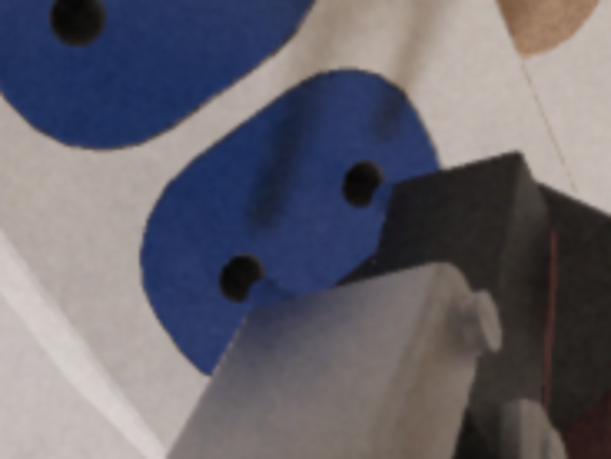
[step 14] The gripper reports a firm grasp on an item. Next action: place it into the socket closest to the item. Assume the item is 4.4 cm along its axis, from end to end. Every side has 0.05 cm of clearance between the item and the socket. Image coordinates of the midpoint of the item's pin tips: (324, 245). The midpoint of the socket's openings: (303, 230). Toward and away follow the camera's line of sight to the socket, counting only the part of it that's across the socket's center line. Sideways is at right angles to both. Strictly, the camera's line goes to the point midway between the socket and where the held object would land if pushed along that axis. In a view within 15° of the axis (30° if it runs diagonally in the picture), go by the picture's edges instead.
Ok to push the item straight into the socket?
Yes. It's lined up and straight, so push it straight in.
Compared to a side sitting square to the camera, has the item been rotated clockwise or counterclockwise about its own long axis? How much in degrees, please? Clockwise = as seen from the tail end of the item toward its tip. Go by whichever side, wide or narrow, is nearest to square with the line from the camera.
24° clockwise
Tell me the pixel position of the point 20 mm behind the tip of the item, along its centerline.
(416, 301)
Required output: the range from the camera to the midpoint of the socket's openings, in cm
18.5 cm
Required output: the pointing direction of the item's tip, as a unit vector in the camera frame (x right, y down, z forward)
[-0.61, -0.34, 0.72]
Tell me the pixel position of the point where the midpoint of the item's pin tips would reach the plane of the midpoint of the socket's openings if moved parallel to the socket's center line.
(303, 232)
